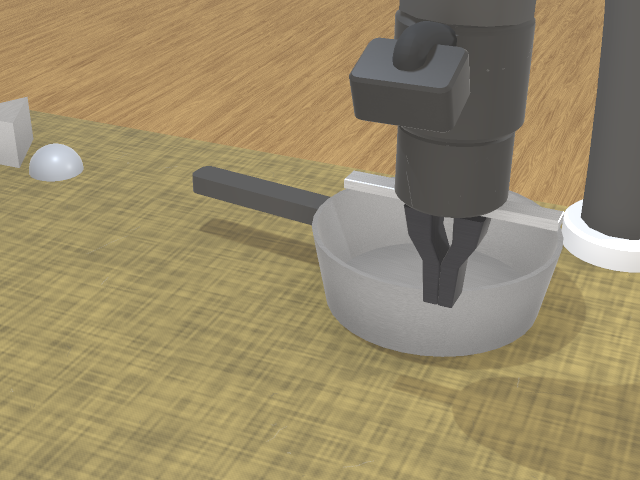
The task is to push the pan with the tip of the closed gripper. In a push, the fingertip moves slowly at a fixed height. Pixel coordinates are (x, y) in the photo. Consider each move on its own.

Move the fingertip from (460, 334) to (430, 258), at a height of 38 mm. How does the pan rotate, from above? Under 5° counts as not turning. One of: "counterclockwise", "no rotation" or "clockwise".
no rotation

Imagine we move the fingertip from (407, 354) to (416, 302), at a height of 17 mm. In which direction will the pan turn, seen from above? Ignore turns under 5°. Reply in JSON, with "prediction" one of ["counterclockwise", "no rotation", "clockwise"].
{"prediction": "no rotation"}
